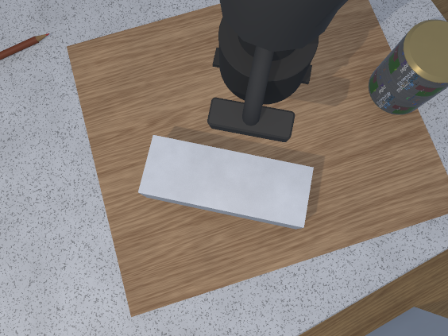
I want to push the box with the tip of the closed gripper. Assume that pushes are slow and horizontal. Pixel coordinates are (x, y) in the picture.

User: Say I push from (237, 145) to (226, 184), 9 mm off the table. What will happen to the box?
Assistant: It slides along with almost no turn.
